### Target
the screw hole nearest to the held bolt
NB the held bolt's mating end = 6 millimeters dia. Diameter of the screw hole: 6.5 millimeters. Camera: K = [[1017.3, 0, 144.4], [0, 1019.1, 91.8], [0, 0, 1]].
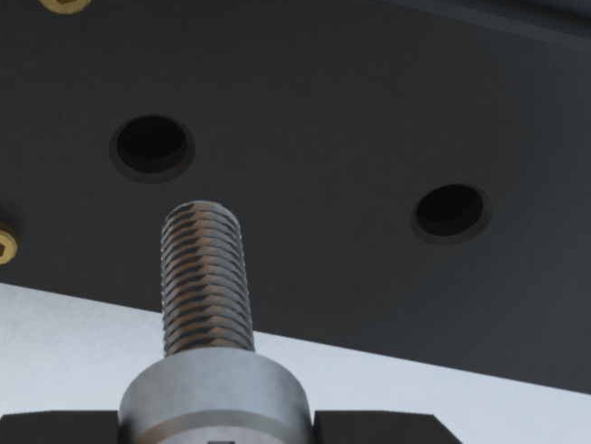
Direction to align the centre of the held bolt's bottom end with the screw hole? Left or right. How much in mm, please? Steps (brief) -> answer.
Tip at (200, 229), screw hole at (152, 150)
Gap along the axis ≈ 16.9 mm
Pushed straight in, it lands at (186, 102)
Its miss has a component of 38.0 px right
Scale that way ≈ 11.16 px/mm
Offset = 38.0 / 11.16 = 3.4 mm
Final answer: Left, 3.4 mm
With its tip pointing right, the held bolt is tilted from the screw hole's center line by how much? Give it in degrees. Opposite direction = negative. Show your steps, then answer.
Tip at (200, 229)
10 mm back along its center line: (207, 326)
If it were straight, that would be at (211, 330)
The difference has a component of 3.7 px left
At about 15.11 px/mm, that's 3.7 / 15.11 = 0.2 mm
Its back end leans asin(0.2 / 10) = 1° that way, so its tip points right
Final answer: 1
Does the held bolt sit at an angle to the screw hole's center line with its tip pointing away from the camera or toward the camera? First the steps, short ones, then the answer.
If it were straight, the held bolt would be seen about 42° from end-on
It's seen about 39° from end-on
Its back end leans 42 - 39 = 3° toward the camera, so its tip points away from the camera
Final answer: Away
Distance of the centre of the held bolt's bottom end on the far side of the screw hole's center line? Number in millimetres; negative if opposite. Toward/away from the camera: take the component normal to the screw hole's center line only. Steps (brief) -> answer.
Tip at (200, 229), screw hole at (152, 150)
Gap along the axis ≈ 16.9 mm
Pushed straight in, it lands at (186, 102)
Its miss has a component of 44.8 px toward the camera
Scale that way ≈ 9.08 px/mm
Offset = 44.8 / 9.08 = 4.9 mm
Final answer: -4.9
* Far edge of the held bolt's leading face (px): (202, 259)
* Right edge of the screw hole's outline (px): (187, 147)
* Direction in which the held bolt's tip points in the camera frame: [0.00, -0.52, 0.85]
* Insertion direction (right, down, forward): [-0.03, -0.55, 0.83]
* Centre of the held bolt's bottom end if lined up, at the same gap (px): (159, 281)
